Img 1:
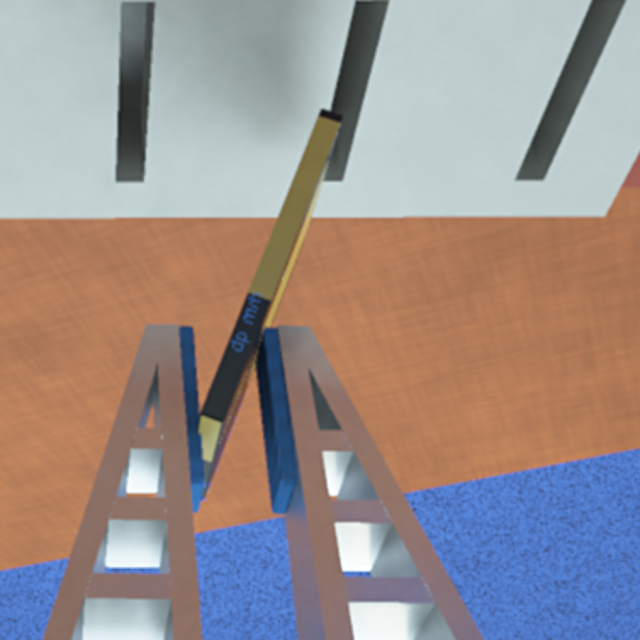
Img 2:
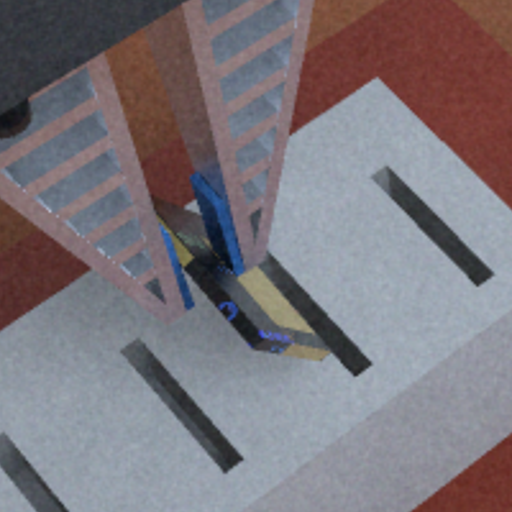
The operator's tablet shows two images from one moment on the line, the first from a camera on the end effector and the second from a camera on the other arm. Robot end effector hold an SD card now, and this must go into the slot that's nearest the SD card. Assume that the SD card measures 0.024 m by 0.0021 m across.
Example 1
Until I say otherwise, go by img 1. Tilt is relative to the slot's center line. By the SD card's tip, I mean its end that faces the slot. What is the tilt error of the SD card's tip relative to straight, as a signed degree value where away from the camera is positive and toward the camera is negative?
-6°

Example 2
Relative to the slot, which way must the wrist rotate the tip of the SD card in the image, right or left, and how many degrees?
Left, 25 degrees

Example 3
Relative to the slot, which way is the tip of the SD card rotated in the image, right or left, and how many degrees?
Right, 25 degrees

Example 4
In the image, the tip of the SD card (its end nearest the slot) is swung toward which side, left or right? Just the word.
right

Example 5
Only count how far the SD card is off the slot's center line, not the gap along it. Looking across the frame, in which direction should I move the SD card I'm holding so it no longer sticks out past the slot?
To the right.

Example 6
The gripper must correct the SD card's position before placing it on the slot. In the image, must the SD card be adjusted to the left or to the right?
To the right

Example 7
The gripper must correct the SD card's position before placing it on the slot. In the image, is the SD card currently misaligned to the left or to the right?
To the left
